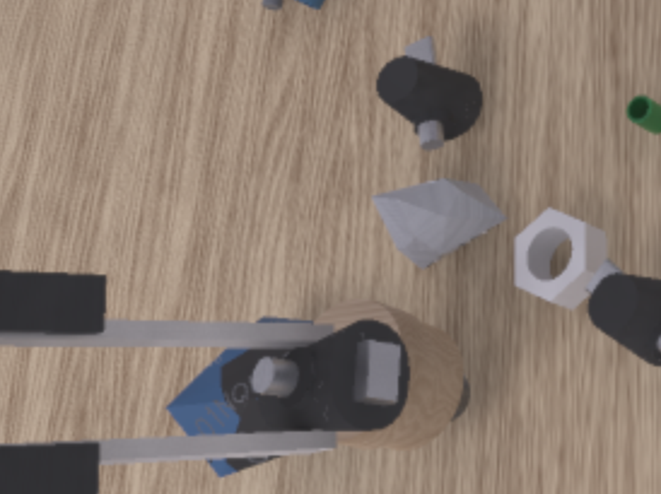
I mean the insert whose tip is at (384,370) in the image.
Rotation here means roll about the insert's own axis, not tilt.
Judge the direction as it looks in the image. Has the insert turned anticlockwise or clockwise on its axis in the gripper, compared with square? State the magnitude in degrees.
Clockwise, 8°
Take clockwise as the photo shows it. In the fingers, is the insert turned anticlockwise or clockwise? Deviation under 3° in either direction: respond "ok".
Clockwise
